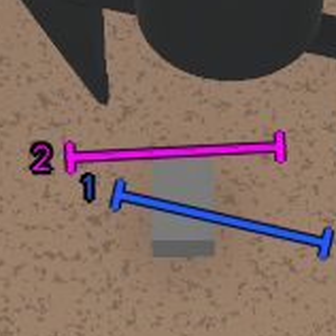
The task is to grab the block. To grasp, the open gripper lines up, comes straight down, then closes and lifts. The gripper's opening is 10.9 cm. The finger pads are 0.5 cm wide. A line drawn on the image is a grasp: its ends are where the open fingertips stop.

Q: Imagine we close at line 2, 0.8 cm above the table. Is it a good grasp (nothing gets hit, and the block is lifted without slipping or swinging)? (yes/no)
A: no
